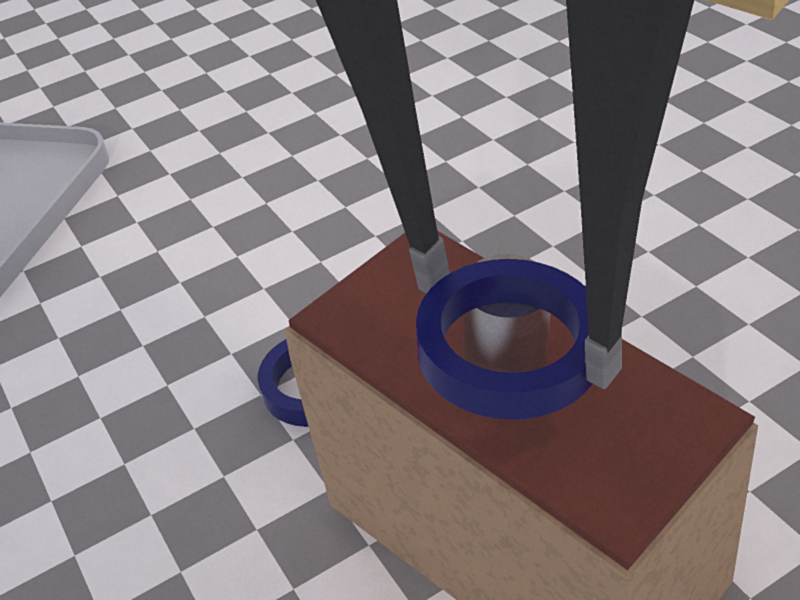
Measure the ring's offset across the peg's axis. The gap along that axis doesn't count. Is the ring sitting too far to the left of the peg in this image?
No
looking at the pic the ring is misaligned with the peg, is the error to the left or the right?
to the right
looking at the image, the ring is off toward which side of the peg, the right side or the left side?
the right side
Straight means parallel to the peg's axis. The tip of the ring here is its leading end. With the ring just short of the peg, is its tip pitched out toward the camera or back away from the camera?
Out toward the camera
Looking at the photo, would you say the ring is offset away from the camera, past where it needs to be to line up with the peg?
No
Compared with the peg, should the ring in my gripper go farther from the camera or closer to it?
It should go farther from the camera.
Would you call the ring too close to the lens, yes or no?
Yes
